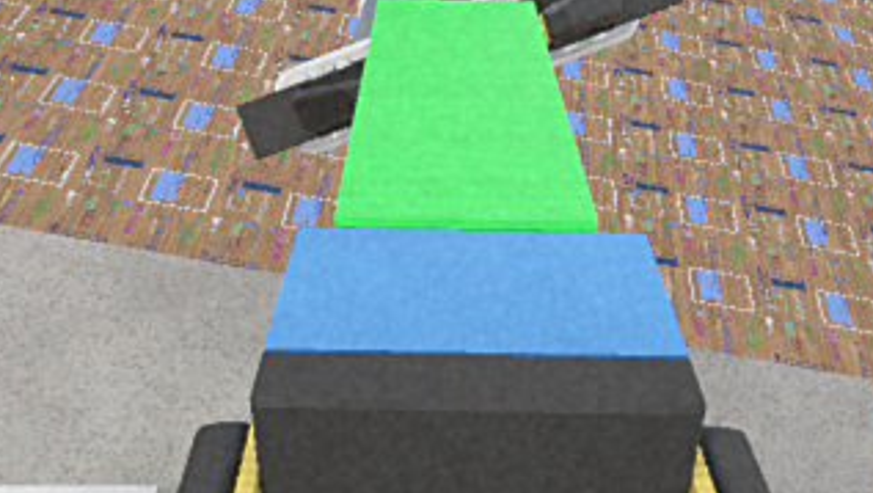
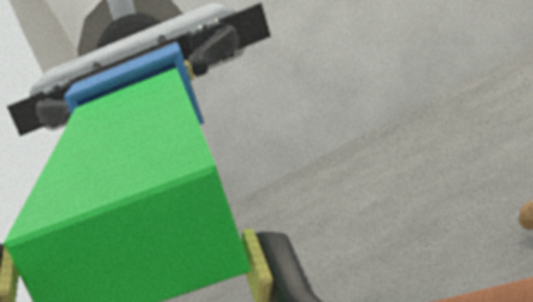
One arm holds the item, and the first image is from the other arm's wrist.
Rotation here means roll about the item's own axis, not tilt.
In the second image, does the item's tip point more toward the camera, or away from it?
away
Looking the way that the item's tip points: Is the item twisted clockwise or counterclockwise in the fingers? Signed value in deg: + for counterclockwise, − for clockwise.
20
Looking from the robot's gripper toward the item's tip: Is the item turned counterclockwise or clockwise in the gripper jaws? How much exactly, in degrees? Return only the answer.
20° counterclockwise
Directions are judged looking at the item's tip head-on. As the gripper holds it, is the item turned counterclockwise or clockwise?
clockwise
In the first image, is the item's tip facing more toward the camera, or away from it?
toward
